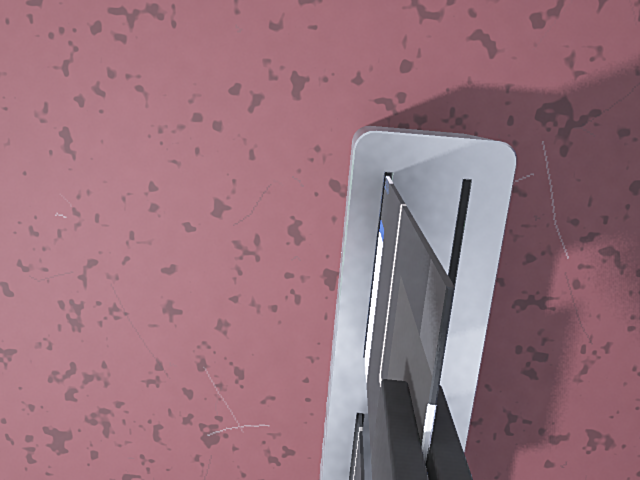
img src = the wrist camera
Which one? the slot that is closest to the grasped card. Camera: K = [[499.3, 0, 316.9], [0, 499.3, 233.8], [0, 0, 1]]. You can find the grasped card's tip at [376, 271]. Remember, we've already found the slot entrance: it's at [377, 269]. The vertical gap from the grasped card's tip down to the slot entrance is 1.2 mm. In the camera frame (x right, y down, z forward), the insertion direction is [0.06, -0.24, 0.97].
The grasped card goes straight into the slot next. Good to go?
Yes. It's lined up and straight, so guide it straight in.
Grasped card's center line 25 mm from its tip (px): [382, 305]
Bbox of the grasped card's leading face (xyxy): [365, 181, 388, 354]
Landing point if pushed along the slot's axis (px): [376, 270]
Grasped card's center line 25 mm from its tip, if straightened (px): [382, 305]
